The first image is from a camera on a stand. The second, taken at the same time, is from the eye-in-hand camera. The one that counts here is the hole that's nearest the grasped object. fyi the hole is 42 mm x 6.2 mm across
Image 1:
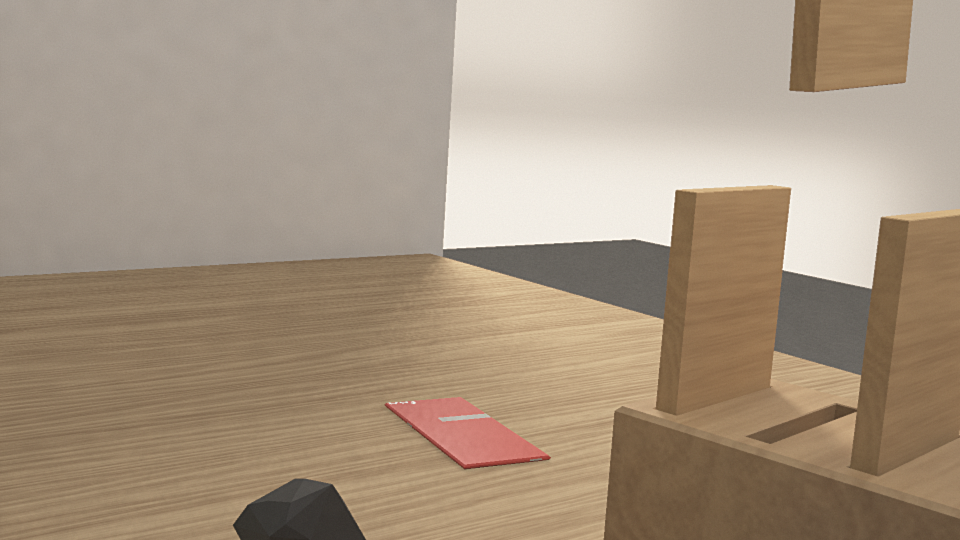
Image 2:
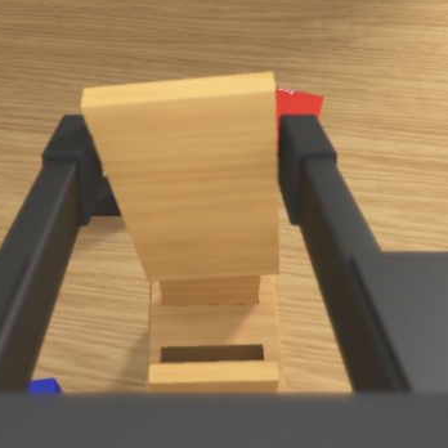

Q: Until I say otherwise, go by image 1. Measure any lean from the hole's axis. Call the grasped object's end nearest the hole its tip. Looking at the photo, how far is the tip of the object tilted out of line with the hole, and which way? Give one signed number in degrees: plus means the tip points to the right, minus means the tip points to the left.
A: 2°
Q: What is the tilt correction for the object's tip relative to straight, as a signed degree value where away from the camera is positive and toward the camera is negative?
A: -5°
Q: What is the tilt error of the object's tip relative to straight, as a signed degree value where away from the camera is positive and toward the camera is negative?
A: +5°
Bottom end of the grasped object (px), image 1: (850, 86)
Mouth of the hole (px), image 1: (805, 421)
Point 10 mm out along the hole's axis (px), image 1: (810, 379)
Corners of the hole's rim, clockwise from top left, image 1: (743, 435), (836, 403), (860, 409), (769, 443)
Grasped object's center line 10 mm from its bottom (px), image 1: (854, 38)
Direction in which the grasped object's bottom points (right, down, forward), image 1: [0.00, 0.97, 0.23]
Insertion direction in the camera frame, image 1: [-0.06, 0.98, 0.17]
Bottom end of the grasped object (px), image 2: (212, 270)
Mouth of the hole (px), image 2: (211, 353)
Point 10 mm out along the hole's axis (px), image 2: (211, 344)
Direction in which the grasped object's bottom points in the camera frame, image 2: [0.12, 0.69, 0.71]
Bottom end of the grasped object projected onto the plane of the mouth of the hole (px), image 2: (214, 356)
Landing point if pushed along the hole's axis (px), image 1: (811, 422)
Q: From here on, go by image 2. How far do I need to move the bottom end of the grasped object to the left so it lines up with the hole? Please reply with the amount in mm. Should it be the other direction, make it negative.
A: 0.9
